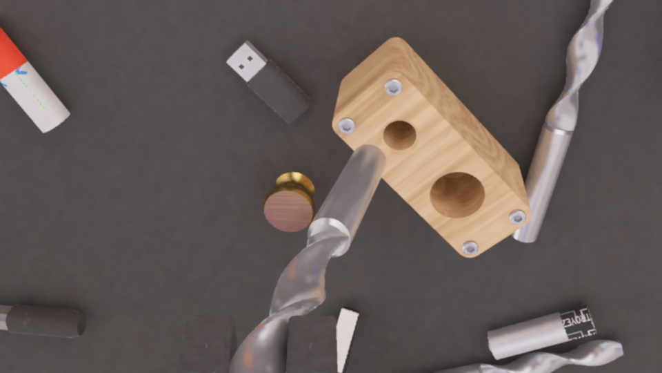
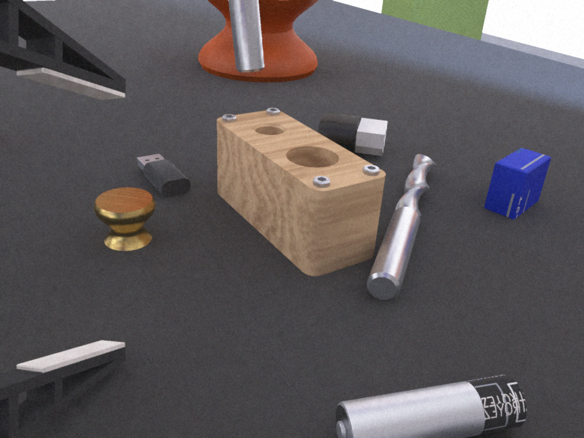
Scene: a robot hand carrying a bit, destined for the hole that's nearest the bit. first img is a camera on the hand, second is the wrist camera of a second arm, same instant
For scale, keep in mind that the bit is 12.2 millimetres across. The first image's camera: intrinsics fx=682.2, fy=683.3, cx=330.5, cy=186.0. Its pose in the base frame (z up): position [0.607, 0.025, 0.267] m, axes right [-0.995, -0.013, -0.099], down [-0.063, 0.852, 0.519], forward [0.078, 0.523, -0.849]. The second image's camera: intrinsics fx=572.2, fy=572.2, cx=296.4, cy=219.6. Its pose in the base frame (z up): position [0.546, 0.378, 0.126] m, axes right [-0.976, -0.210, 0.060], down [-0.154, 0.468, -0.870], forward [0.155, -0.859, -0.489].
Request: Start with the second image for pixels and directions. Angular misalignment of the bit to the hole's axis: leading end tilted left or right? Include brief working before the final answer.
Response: Leading end at (250, 70)
20 mm back along its center line: (245, 21)
If it were straight, that would be at (251, 22)
The difference has a component of 6.0 px left
At about 2.42 px/mm, that's 6.0 / 2.42 = 2.5 mm
Its back end leans asin(2.5 / 20) = 7° that way, so its leading end points right
Final answer: right

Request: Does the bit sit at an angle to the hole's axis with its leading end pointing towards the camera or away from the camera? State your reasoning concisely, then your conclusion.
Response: If it were straight, the bit would be seen about 75° from end-on
It's seen about 83° from end-on
Its back end leans 83 - 75 = 8° away from the camera, so its leading end points towards the camera
Final answer: towards

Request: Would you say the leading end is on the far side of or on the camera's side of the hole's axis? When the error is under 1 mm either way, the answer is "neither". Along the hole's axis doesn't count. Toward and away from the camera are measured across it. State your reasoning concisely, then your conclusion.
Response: The second image: leading end at (250, 70), hole at (269, 128)
The first image: leading end at (369, 159), hole at (399, 137)
Let g be the gap along the axis, d the offset away from the second image's camera, and s the offset to the right in the second image
s ≈ -9.0 mm
In the second image it looks 24.3 mm out along the axis: 0.94 g + 0.35 d + 0.01 s = 24.3
In the first image it looks 7.9 mm out along the axis: 0.46 g - 0.87 d - 0.19 s = 7.9
Solving: g = 23.9 mm, d = 5.5 mm
Final answer: far side

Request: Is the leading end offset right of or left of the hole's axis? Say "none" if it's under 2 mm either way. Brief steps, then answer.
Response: Leading end at (250, 70), hole at (269, 128)
Gap along the axis ≈ 23.9 mm
Pushed straight in, it lands at (249, 123)
Its miss has a component of 20.2 px left
Scale that way ≈ 2.24 px/mm
Offset = 20.2 / 2.24 = 9.0 mm
Final answer: left
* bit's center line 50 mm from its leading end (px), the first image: (334, 228)
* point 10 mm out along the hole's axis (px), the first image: (399, 149)
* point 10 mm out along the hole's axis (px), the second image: (270, 107)
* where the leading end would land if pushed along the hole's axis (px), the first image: (373, 128)

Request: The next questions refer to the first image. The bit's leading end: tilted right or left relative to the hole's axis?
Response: right

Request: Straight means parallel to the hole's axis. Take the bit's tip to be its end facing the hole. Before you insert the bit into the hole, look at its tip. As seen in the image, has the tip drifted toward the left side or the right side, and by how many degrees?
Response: The right side, 9 degrees
